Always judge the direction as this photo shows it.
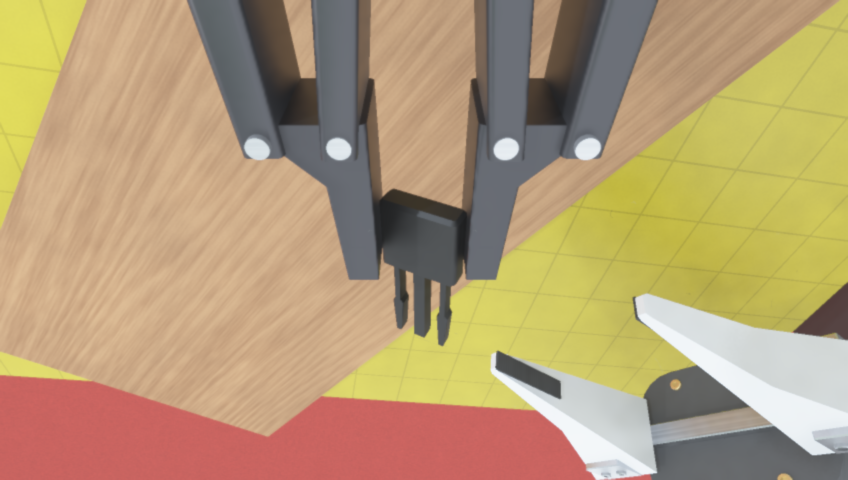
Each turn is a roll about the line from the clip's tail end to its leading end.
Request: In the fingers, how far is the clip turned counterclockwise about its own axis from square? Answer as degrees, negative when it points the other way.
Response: -27

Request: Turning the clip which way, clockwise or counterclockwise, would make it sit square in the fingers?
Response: Counterclockwise
